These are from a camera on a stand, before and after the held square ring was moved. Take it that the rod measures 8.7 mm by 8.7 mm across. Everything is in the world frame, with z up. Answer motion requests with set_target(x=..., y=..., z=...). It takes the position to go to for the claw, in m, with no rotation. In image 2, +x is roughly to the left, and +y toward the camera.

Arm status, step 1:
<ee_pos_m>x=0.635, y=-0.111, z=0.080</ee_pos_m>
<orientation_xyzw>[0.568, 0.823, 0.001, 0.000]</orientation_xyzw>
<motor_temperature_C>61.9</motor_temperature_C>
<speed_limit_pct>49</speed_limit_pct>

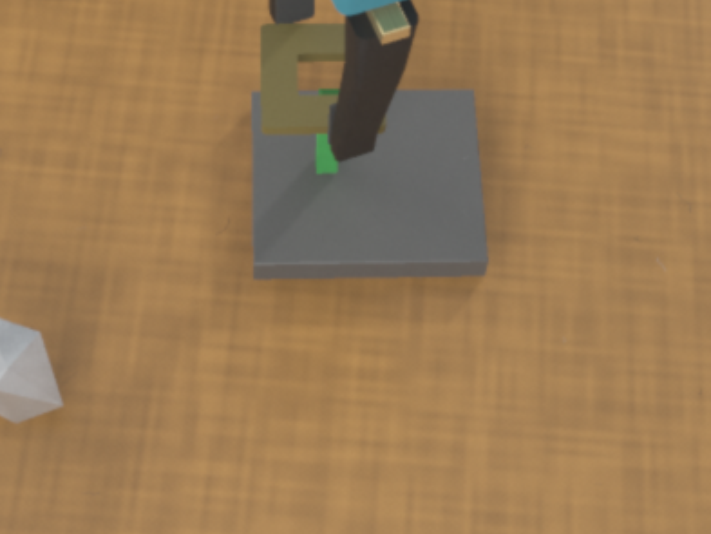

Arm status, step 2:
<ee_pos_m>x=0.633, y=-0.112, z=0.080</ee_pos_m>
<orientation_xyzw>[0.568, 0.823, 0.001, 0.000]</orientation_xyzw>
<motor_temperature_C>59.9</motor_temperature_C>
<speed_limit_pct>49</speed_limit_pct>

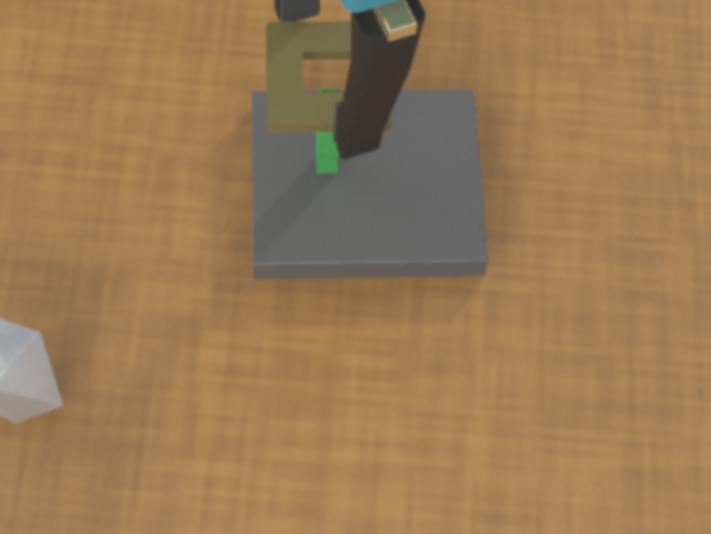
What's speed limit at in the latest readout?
49%
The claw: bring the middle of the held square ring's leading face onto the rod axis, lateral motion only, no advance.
set_target(x=0.632, y=-0.110, z=0.080)
